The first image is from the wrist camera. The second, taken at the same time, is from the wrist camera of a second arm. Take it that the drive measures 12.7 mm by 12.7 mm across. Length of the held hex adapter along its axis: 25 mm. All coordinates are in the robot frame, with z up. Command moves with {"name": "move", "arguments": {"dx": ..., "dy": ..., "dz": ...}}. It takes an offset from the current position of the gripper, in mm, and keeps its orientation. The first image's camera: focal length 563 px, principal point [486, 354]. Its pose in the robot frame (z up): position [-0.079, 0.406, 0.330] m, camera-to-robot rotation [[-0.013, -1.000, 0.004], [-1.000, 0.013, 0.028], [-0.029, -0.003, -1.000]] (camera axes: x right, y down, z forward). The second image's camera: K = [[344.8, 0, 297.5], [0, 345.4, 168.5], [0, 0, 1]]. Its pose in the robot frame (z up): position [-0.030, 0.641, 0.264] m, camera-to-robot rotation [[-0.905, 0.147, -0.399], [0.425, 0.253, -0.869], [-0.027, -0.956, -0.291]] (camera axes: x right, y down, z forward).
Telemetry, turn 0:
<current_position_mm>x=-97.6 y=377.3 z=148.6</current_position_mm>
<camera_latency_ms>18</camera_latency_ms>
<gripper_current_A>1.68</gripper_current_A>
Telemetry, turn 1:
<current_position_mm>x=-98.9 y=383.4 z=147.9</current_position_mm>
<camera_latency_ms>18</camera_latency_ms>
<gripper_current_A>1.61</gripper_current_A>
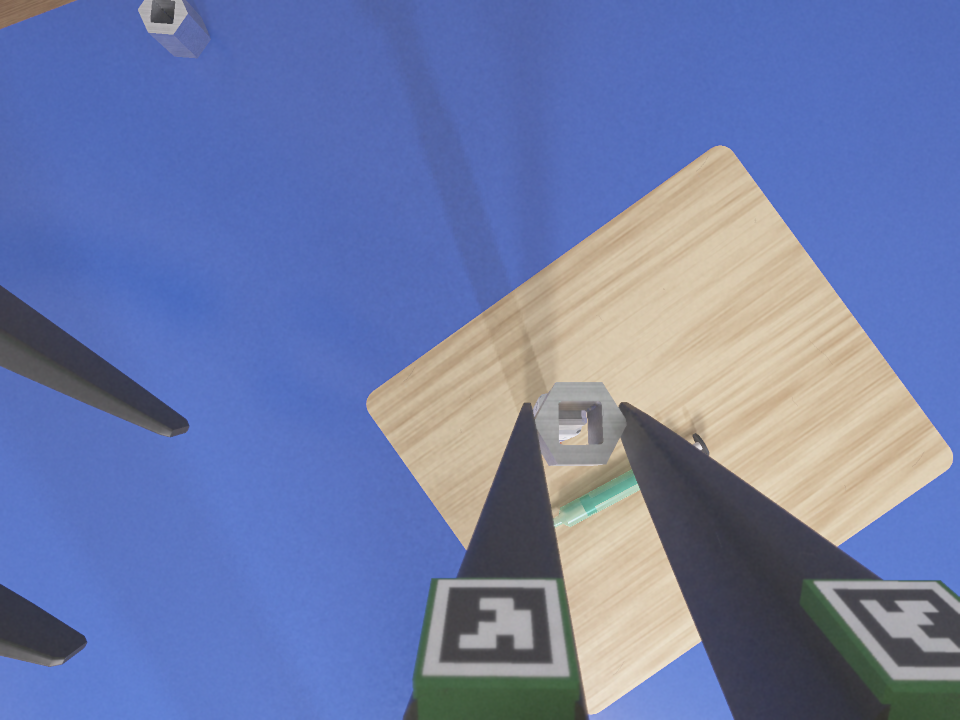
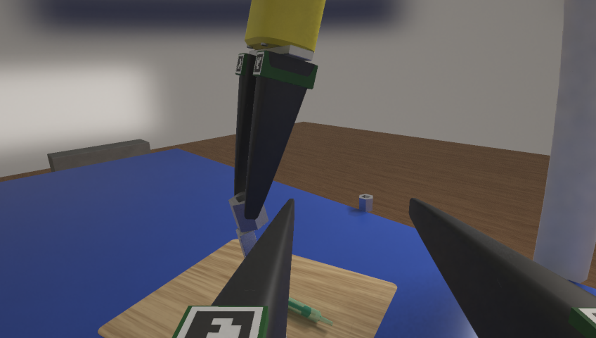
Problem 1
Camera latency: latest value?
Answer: 18 ms
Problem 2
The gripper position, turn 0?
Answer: x=-97.6 y=377.3 z=148.6
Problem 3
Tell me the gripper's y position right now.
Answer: 383.4
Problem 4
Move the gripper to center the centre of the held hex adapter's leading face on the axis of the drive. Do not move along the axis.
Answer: {"name": "move", "arguments": {"dx": 8.0, "dy": -0.5, "dz": -1.5}}
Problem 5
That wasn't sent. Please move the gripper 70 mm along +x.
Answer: {"name": "move", "arguments": {"dx": 70.0, "dy": 0.0, "dz": 0.0}}
